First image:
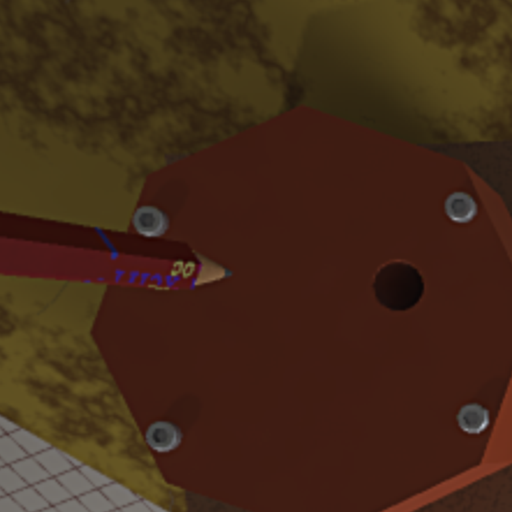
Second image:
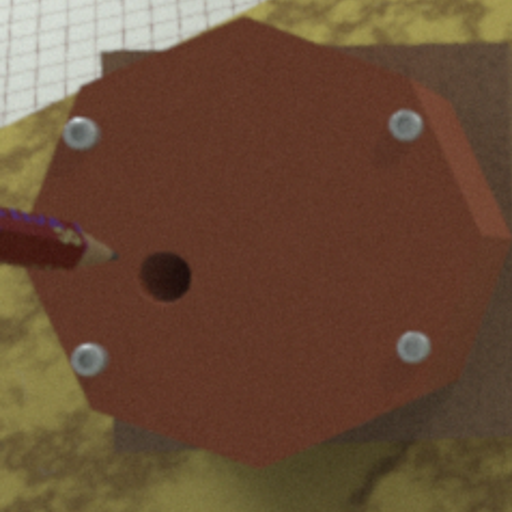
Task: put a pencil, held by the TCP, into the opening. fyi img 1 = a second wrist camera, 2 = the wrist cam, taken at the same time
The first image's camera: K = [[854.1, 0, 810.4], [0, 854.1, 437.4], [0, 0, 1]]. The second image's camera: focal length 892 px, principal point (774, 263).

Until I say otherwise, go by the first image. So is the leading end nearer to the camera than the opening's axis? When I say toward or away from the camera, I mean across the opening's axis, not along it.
No
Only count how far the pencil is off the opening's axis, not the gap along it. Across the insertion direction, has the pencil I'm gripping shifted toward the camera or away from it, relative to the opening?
It has shifted away from the camera.
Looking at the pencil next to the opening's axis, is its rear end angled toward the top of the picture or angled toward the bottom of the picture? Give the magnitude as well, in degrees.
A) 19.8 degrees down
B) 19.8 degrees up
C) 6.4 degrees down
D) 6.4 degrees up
C
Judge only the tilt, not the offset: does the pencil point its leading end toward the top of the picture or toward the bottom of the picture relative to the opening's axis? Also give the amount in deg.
6.4 degrees up
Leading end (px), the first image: (229, 273)
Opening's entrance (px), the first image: (397, 285)
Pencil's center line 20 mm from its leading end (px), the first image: (151, 263)
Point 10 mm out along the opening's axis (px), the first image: (378, 277)
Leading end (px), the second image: (116, 257)
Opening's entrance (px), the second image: (163, 277)
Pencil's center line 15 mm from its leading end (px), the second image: (57, 246)
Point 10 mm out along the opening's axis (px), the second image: (134, 278)
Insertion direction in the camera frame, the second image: [-0.05, 0.00, 1.00]
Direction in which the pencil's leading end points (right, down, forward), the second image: [-0.08, 0.11, 0.99]
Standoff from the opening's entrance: 38 mm
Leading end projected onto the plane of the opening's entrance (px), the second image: (233, 258)
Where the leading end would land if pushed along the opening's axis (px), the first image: (332, 304)
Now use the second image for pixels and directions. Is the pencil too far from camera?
No
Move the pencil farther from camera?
Yes
